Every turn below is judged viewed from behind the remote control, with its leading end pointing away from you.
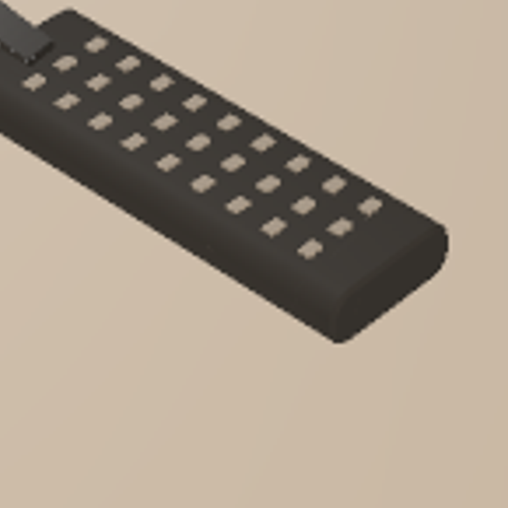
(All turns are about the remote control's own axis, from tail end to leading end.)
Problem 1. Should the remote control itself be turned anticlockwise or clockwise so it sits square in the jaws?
clockwise
